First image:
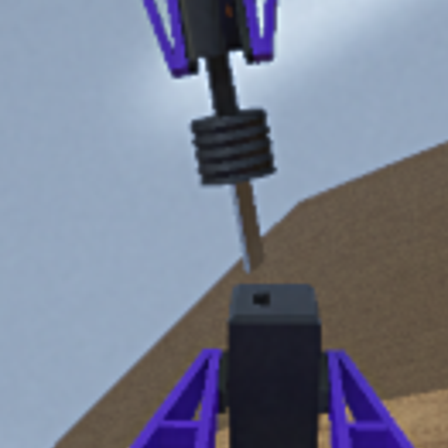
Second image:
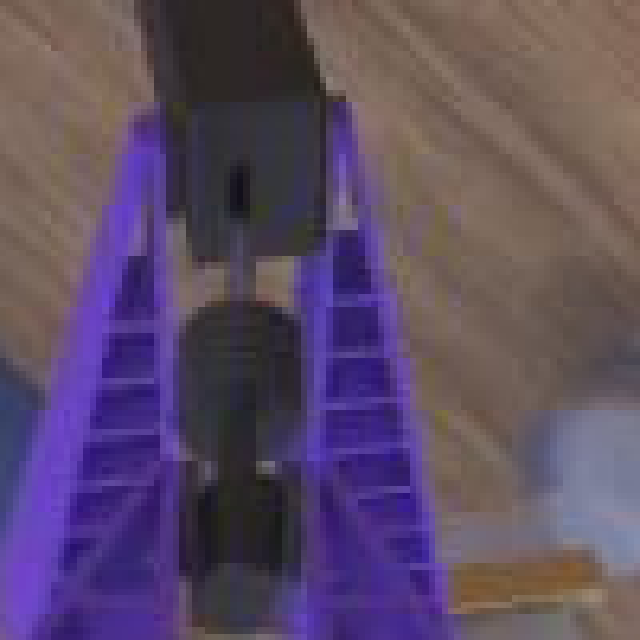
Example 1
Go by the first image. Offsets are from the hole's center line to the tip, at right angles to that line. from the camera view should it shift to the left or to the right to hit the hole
to the right

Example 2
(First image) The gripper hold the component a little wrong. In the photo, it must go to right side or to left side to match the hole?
Right side

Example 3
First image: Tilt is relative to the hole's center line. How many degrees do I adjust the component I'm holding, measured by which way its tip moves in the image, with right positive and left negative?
-10°

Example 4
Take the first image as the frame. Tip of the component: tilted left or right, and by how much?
Right by 10°

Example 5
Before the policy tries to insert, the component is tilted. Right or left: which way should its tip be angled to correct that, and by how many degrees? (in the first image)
Left, 10 degrees

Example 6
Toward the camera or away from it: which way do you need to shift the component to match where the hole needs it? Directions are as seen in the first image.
Away
